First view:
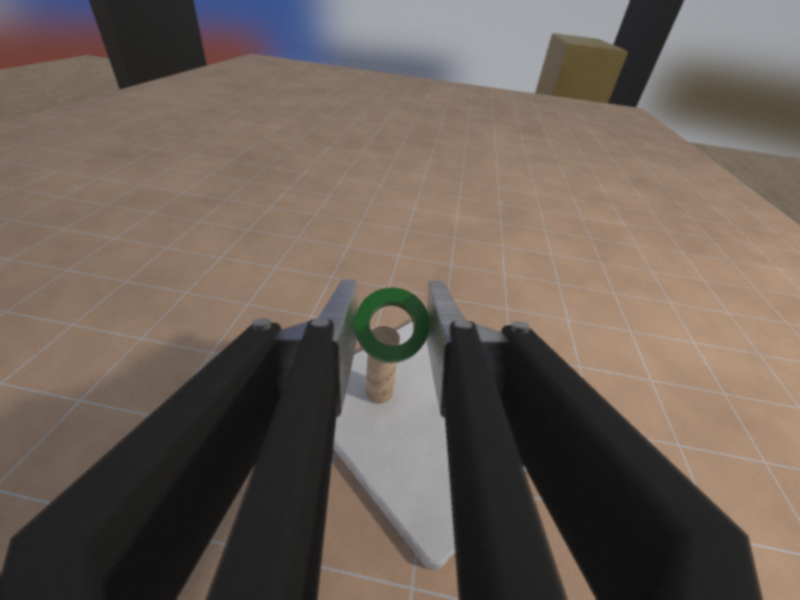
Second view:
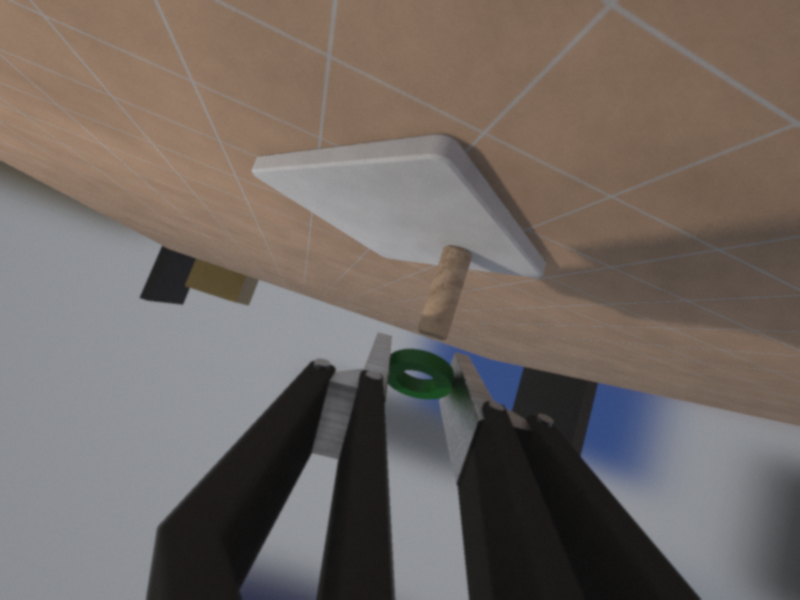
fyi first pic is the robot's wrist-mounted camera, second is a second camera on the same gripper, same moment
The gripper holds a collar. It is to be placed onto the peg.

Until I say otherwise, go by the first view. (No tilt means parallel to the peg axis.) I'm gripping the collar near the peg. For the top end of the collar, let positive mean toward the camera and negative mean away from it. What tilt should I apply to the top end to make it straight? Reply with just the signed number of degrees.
-32
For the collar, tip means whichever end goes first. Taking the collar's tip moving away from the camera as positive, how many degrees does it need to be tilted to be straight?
-32°
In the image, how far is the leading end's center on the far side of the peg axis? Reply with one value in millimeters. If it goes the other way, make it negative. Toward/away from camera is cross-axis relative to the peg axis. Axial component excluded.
-9
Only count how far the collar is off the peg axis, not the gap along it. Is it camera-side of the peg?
Yes.
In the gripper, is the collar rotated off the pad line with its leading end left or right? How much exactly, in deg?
4° left
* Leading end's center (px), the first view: (391, 326)
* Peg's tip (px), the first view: (384, 335)
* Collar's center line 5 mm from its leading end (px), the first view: (392, 323)
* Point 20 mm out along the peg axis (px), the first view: (387, 298)
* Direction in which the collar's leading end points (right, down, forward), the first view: [-0.10, 0.31, 0.95]
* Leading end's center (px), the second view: (420, 368)
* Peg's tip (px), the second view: (431, 336)
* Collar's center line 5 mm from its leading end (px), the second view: (417, 379)
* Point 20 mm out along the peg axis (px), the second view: (417, 382)
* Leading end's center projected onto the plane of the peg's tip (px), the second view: (430, 334)
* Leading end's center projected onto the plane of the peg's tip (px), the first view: (388, 351)
